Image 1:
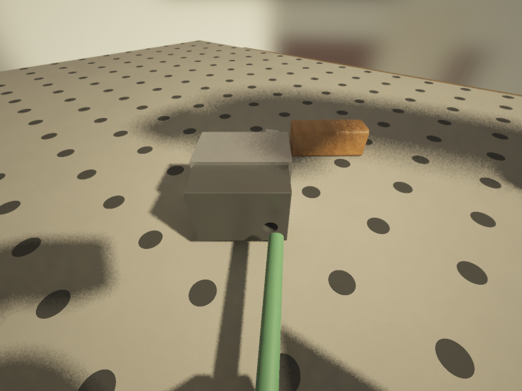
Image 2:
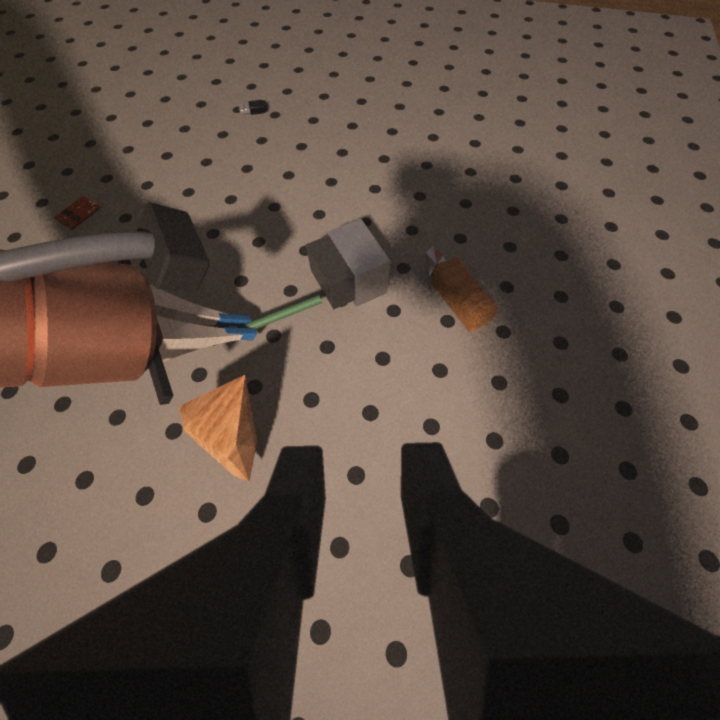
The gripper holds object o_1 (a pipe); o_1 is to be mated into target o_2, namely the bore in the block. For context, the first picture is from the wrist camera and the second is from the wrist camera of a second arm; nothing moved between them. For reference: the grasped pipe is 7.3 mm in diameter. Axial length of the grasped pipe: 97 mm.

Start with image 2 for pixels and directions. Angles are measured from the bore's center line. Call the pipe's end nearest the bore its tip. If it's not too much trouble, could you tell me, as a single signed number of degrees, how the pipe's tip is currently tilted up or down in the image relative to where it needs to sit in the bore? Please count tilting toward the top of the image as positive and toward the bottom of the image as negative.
-2°
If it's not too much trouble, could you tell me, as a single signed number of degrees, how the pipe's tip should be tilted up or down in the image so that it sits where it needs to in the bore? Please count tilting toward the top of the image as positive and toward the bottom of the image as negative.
+2°
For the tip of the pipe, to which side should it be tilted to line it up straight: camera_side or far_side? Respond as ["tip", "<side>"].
["tip", "far_side"]
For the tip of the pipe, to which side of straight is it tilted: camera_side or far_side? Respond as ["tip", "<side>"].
["tip", "camera_side"]
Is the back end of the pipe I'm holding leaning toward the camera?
No.
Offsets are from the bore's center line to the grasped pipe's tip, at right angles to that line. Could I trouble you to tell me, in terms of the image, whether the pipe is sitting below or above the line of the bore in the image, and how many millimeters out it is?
Below, 1 mm
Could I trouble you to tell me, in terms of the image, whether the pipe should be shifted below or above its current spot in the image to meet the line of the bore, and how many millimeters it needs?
Above, 1 mm
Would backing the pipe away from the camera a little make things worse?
No
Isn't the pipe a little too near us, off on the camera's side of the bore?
Yes
